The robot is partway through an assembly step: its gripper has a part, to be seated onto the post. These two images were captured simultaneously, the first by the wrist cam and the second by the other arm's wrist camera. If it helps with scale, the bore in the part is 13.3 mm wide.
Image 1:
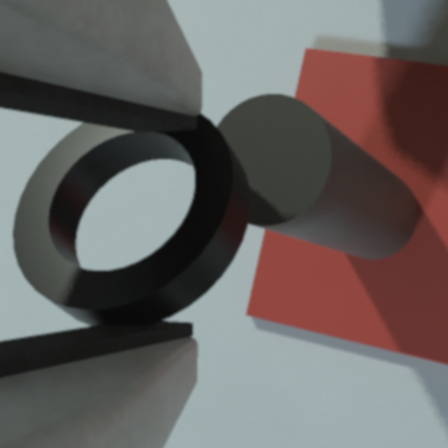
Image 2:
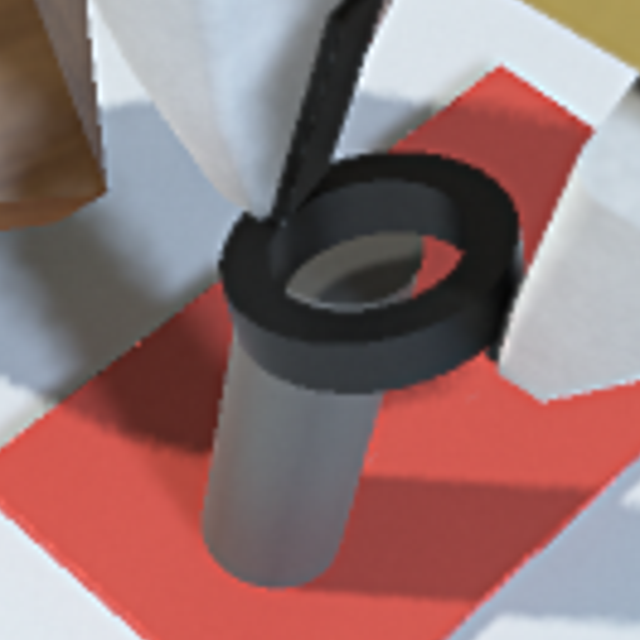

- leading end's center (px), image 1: (145, 223)
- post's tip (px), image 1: (266, 159)
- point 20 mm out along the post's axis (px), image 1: (164, 105)
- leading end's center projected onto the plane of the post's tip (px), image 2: (361, 356)
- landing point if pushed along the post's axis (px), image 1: (181, 231)

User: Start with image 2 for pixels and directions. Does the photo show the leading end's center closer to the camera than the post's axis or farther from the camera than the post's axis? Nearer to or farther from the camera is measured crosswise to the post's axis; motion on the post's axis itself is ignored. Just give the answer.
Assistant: closer

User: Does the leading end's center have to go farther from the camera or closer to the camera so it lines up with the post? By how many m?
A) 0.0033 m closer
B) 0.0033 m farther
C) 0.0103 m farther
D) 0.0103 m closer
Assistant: C
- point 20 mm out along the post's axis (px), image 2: (383, 41)

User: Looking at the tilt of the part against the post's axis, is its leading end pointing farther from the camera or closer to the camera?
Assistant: closer

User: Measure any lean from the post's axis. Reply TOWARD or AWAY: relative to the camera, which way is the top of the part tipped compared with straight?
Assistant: AWAY
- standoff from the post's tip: 0.0069 m
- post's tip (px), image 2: (338, 237)
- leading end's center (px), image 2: (377, 295)

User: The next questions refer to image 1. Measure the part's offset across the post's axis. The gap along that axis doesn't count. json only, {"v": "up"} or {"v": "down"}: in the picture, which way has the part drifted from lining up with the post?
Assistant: {"v": "down"}

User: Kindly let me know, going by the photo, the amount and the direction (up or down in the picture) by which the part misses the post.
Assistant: Down, 9.2 mm
